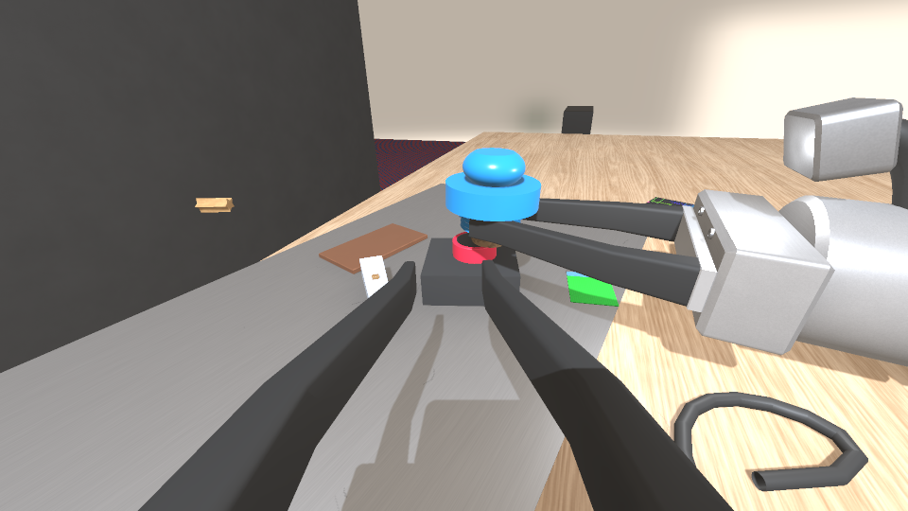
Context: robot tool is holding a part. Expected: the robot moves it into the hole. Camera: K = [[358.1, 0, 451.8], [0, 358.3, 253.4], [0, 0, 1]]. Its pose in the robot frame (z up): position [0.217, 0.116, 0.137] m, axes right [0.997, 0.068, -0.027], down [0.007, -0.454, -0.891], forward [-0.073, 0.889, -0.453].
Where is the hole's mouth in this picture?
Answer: (474, 239)
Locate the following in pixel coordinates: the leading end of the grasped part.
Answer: (489, 240)
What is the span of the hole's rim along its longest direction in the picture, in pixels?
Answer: 35
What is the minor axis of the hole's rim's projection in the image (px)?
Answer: 15
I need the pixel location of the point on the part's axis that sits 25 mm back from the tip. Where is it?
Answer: (491, 204)
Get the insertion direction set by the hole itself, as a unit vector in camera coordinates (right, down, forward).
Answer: [0.03, 0.89, 0.45]
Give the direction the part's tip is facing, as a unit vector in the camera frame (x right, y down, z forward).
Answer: [-0.01, 0.89, 0.45]
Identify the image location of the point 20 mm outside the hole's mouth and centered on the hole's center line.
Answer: (474, 211)
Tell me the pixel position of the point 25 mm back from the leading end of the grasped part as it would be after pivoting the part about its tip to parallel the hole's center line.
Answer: (489, 204)
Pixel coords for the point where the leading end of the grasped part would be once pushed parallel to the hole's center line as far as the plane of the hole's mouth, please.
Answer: (489, 245)
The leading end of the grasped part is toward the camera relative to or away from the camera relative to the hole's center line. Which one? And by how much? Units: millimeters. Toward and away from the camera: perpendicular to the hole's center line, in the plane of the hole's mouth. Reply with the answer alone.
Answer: 8.9 mm toward
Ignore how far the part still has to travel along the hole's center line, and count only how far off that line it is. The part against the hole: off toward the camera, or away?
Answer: toward the camera
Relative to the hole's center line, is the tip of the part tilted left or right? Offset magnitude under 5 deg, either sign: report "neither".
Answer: neither
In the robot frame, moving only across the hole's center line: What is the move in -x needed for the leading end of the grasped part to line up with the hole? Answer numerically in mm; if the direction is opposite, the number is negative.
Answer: +9.7
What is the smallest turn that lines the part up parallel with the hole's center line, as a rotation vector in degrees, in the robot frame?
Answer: [0, -2, 0]
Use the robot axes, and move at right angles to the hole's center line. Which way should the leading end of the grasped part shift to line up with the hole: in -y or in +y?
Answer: +y
